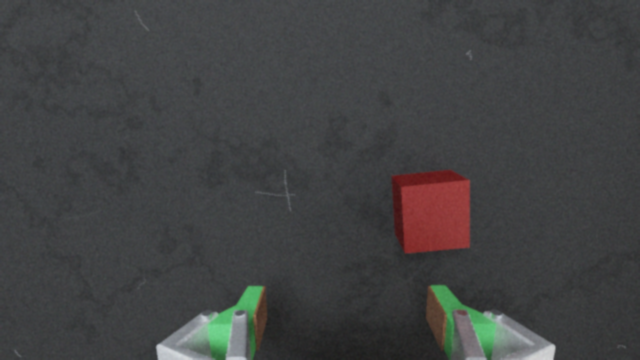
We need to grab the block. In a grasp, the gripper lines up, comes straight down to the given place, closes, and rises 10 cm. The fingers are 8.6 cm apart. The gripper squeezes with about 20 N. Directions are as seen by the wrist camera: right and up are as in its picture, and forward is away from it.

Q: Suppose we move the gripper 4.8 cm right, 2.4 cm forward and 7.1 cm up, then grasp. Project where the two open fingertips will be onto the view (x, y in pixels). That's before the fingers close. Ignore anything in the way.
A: [350, 172] and [492, 170]

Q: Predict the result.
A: It's held firmly, and lifts cleanly.

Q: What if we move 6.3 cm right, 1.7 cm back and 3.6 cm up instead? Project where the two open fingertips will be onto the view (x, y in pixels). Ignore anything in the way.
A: [390, 240] and [570, 239]

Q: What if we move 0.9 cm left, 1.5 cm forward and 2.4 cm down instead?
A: [255, 334] and [403, 334]
